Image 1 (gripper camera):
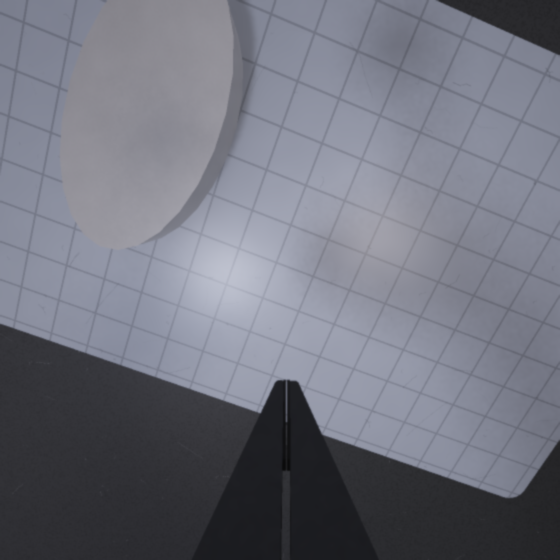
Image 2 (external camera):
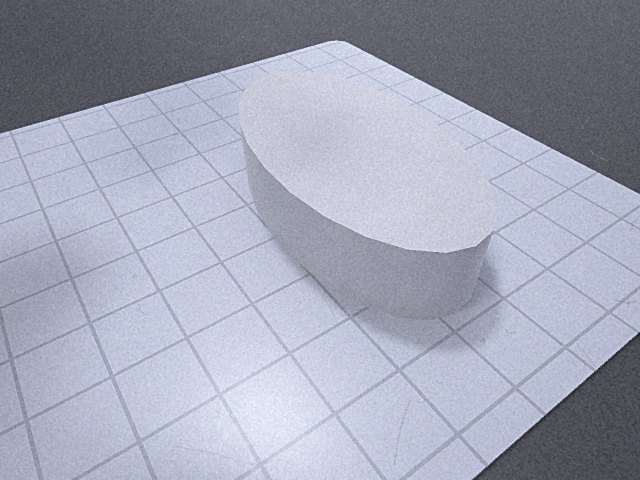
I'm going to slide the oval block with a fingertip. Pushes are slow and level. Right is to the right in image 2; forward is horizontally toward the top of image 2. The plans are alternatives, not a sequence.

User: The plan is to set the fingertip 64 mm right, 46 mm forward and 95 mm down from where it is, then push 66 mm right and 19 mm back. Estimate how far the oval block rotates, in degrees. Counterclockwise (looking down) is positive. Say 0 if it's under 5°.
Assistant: -17

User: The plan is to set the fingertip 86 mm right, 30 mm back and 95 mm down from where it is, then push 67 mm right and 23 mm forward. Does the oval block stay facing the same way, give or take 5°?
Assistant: No.

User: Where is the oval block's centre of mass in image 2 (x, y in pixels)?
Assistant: (348, 173)

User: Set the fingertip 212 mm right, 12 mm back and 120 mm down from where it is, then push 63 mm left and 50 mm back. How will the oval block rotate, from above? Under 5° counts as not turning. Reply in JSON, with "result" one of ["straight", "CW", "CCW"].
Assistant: {"result": "CW"}

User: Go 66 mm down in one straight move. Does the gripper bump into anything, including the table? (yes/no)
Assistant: no

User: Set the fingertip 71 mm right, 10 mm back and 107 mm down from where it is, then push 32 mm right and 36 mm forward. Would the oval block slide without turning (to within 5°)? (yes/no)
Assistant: no

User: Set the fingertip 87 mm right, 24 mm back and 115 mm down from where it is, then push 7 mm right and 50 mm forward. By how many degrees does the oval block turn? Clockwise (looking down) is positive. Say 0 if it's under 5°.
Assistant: 14

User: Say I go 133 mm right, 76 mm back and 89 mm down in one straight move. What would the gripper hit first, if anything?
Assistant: Nothing

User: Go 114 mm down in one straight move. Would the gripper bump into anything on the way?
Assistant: No
